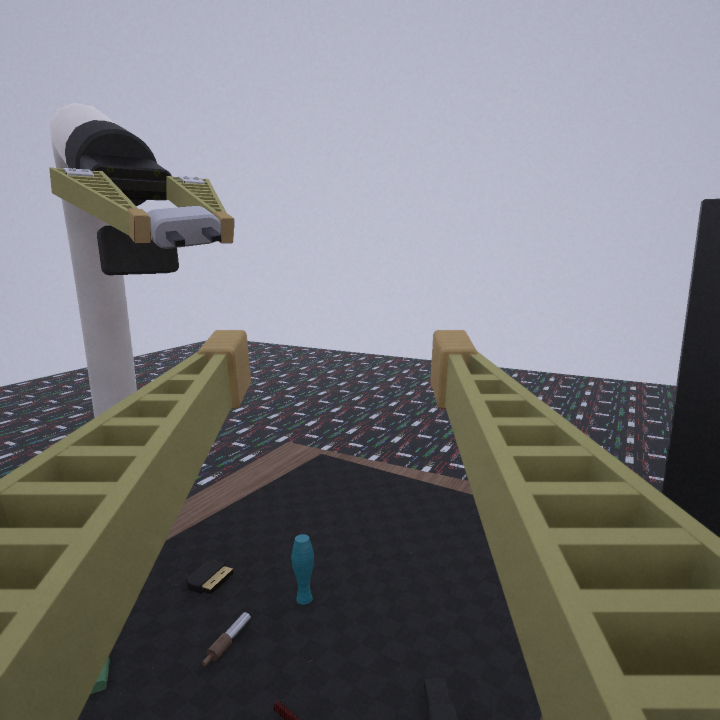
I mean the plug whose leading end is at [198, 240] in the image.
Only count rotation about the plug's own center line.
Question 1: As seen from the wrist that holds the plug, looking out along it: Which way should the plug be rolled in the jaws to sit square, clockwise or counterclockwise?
Counterclockwise
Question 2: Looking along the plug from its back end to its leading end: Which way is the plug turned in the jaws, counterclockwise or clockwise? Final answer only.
Clockwise
